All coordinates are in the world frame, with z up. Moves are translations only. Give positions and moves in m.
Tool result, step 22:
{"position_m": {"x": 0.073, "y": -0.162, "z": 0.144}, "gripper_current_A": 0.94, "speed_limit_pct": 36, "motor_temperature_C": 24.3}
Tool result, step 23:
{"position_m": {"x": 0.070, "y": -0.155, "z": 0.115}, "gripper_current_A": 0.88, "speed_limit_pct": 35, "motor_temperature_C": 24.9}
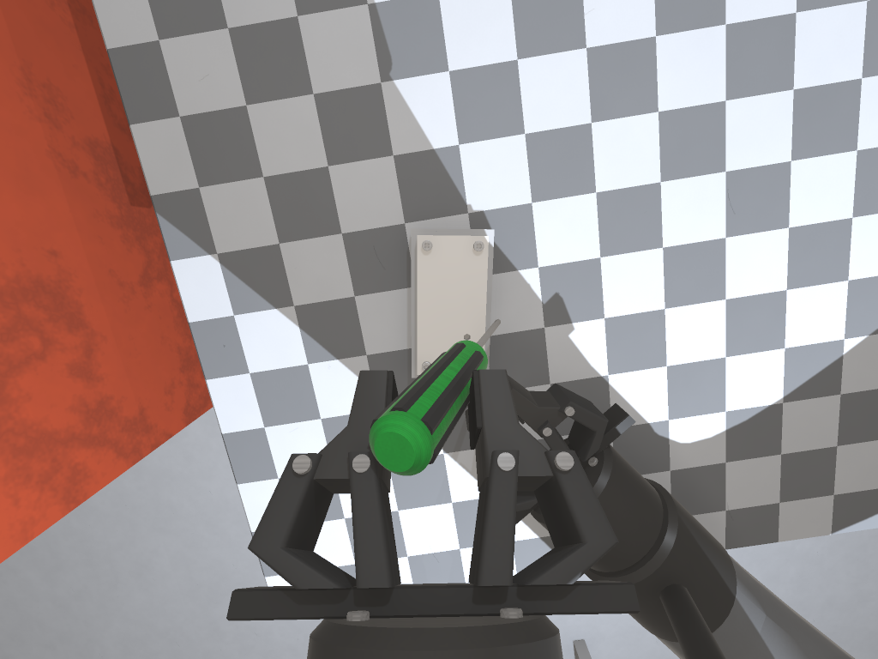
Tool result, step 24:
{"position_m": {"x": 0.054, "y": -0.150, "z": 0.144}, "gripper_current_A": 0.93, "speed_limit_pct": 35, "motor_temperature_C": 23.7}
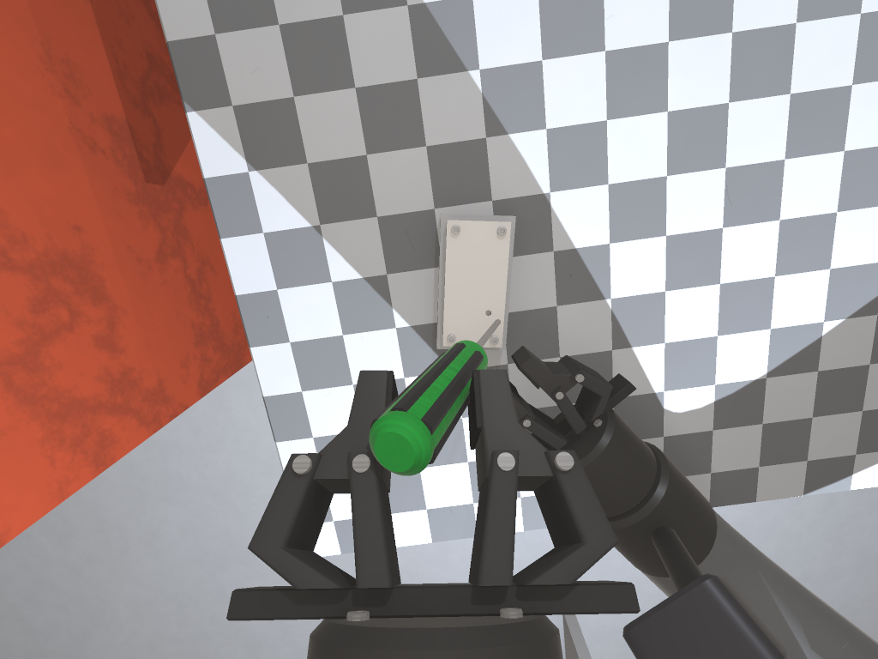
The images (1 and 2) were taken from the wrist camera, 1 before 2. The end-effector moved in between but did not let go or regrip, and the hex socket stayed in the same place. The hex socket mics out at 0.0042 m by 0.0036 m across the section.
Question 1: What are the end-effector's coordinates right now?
{"x": 0.054, "y": -0.150, "z": 0.144}
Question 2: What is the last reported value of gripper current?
0.93 A
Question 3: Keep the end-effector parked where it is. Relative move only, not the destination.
{"x": 0.000, "y": 0.000, "z": 0.000}
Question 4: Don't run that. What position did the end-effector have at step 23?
{"x": 0.070, "y": -0.155, "z": 0.115}
